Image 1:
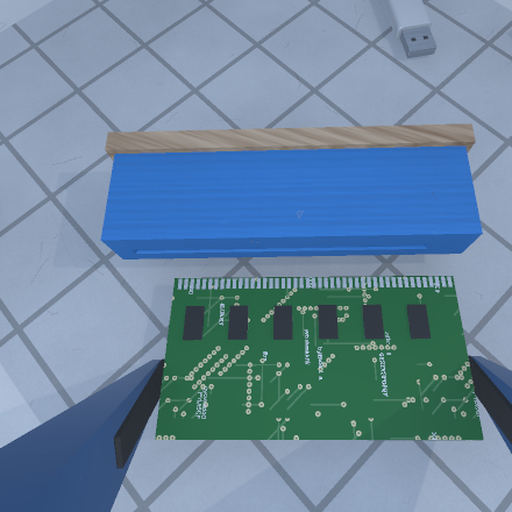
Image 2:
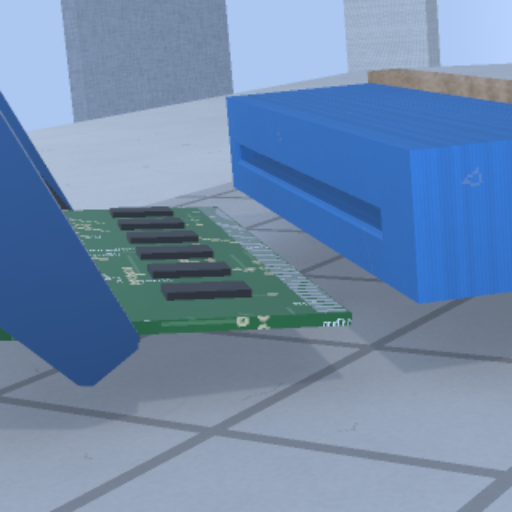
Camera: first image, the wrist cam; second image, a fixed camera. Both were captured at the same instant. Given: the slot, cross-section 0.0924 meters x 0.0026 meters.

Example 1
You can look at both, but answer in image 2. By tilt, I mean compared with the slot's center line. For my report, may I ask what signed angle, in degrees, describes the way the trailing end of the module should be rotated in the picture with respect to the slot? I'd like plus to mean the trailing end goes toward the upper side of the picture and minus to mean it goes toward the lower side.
-5°
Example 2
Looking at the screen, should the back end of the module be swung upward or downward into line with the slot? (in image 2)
downward
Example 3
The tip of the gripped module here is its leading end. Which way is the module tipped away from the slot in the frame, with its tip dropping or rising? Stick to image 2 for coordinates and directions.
dropping
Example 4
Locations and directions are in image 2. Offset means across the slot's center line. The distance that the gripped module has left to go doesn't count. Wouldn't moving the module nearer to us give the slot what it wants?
No
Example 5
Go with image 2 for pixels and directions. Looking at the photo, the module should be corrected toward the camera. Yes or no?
No
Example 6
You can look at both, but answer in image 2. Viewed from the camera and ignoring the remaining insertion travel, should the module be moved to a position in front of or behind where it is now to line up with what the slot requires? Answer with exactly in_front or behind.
behind
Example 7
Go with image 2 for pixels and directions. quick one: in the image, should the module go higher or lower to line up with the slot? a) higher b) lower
a
